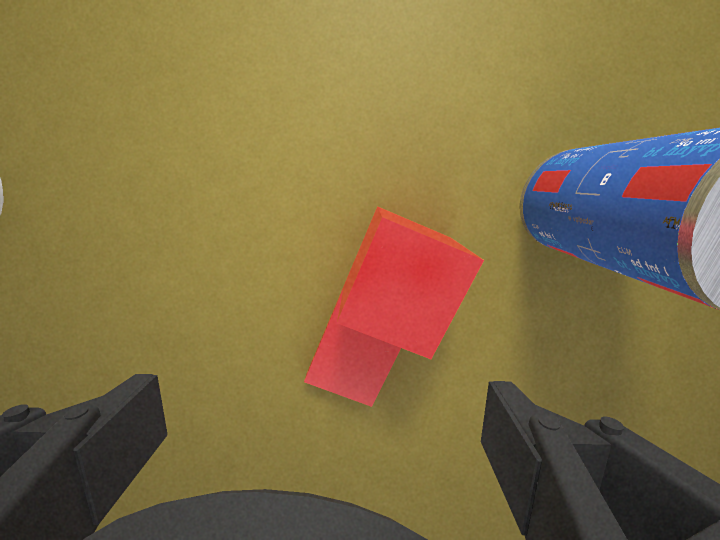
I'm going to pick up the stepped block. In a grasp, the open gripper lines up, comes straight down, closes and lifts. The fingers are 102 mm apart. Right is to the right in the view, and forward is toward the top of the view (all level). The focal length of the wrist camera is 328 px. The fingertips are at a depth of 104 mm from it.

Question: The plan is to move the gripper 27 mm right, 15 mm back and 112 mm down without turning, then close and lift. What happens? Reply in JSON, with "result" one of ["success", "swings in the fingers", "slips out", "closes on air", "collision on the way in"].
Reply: {"result": "success"}

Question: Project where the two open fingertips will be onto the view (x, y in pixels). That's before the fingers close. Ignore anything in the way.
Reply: [308, 311] and [463, 314]

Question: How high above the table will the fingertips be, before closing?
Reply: 27 mm

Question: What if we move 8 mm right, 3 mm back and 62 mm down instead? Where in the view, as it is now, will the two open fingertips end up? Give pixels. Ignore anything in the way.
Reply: [252, 329] and [455, 332]

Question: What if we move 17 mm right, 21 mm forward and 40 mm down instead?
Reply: [251, 299] and [495, 304]

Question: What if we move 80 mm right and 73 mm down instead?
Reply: [394, 314] and [587, 318]

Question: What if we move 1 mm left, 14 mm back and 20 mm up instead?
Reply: [124, 498] and [501, 507]

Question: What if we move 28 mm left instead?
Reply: [76, 404] and [395, 411]

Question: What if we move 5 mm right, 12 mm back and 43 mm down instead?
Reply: [234, 364] and [459, 369]

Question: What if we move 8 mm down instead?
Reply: [177, 389] and [475, 395]

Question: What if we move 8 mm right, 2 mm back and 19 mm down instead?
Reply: [214, 376] and [487, 381]
